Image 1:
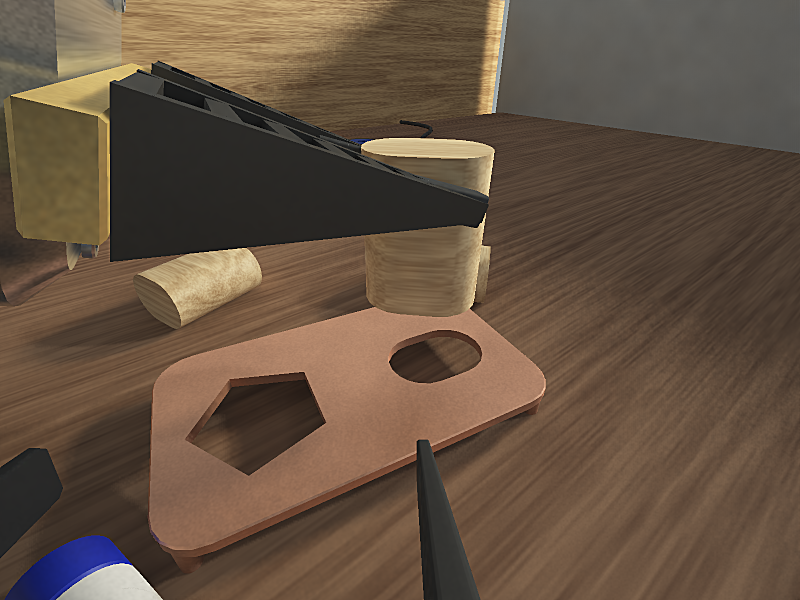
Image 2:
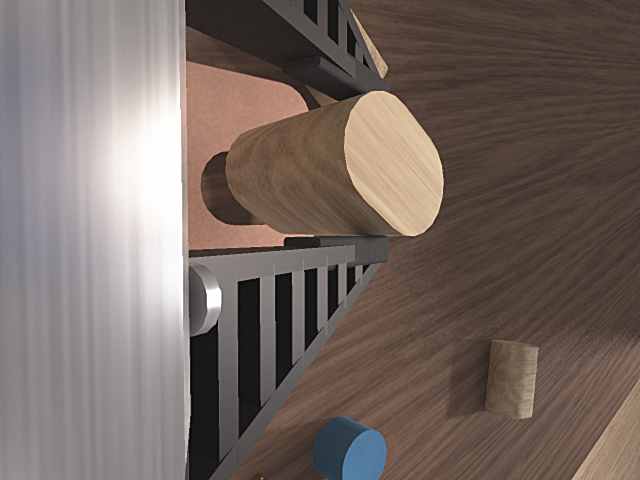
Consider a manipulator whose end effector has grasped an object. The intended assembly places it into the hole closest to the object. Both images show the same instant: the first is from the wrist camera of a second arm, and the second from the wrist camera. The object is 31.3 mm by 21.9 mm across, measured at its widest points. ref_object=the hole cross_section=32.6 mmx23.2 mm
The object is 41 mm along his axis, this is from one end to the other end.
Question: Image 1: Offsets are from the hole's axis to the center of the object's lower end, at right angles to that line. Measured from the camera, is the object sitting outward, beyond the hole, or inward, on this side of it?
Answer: Inward

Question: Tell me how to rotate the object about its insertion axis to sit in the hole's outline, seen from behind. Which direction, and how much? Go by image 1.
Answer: Counterclockwise, 34 degrees

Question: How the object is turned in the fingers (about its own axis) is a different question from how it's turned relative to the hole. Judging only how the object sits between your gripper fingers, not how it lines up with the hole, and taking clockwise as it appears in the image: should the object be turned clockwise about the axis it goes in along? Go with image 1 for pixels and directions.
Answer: No

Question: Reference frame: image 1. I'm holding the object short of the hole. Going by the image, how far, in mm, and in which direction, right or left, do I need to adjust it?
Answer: 5.9 mm, right

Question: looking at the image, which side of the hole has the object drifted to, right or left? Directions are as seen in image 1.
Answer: left

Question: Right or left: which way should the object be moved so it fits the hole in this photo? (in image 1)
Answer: right
